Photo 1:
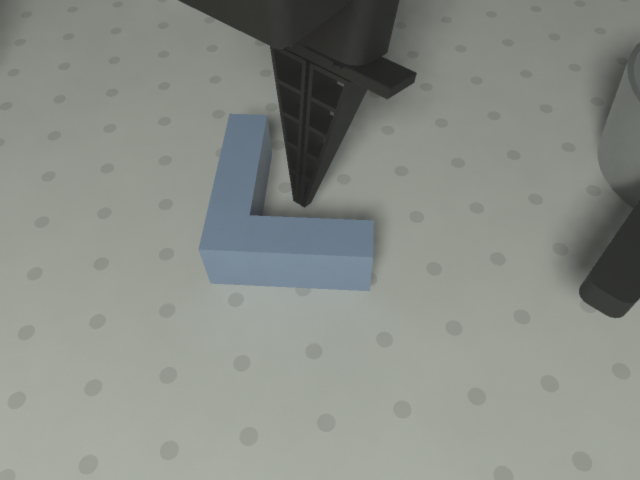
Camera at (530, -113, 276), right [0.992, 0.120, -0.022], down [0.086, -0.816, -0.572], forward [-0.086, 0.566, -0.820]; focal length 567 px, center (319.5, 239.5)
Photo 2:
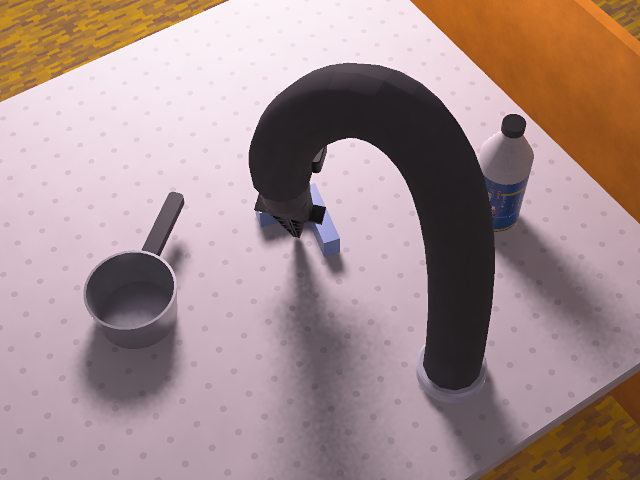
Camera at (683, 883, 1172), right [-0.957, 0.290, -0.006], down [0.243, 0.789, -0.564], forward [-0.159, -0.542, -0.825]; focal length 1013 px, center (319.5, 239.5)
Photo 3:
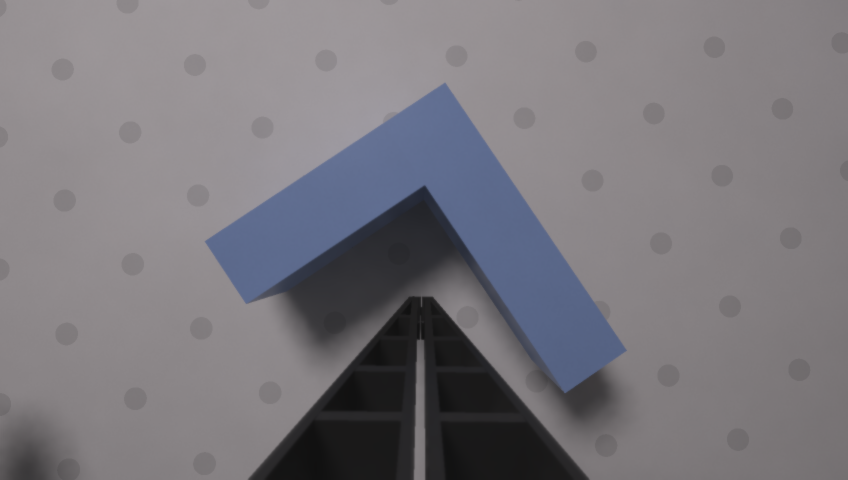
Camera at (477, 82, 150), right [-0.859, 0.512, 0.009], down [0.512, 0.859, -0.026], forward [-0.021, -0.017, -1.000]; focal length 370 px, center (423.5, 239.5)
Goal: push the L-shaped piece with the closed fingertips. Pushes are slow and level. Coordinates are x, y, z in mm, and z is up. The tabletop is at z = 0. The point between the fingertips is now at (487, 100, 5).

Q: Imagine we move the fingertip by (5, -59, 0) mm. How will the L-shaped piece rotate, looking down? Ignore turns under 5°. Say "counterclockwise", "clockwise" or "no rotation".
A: clockwise

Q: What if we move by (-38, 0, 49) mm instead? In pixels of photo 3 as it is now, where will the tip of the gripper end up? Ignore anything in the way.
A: (547, 256)
